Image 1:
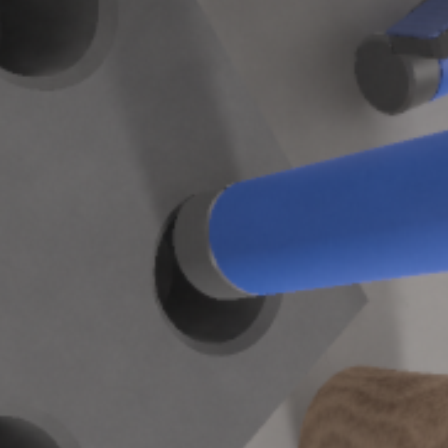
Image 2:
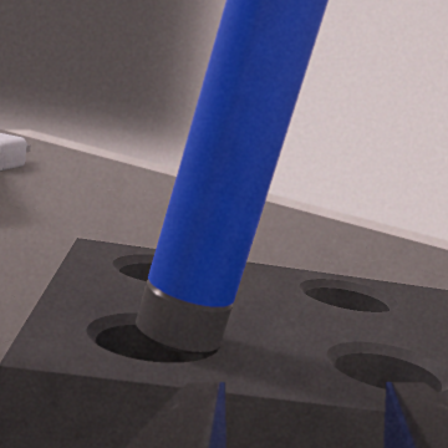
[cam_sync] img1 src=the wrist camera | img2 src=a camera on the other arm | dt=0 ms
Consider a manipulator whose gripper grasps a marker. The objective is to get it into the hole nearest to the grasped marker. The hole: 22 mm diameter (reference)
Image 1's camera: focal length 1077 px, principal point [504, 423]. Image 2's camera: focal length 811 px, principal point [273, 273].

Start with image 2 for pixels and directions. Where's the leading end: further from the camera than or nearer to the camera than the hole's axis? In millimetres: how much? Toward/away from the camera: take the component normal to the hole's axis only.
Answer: 1.6 mm nearer
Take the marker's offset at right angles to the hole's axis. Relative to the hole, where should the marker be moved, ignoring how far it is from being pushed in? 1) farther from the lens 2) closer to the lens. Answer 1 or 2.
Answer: 1
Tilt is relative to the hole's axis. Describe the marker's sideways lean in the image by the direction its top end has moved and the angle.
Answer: Right, 8°
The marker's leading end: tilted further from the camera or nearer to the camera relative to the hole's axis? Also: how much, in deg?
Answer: 1° further
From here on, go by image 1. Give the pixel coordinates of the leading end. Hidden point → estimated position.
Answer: [218, 245]
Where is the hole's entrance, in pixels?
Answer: [222, 274]
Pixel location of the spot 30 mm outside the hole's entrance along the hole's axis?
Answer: [360, 280]
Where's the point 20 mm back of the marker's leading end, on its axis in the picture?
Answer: [299, 230]
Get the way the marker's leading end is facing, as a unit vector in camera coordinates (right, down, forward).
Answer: [-0.75, 0.00, 0.66]
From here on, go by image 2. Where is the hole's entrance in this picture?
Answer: [154, 336]
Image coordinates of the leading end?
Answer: [177, 336]
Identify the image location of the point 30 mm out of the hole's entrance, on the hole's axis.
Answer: [175, 183]
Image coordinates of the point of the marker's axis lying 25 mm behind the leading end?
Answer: [213, 213]
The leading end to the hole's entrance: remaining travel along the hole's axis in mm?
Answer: 1.1 mm
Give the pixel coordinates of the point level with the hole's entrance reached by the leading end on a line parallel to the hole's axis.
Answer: [176, 342]
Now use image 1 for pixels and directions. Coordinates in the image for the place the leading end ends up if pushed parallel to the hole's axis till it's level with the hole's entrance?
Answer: [213, 245]
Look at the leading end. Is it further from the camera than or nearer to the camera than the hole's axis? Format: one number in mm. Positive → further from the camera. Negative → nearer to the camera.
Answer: -1.5
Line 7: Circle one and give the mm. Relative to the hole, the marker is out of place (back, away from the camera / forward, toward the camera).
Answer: Forward, toward the camera, 1.5 mm
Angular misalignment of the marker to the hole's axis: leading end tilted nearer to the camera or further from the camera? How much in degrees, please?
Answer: 4° further
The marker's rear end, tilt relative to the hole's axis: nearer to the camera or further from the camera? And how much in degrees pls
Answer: 4° nearer
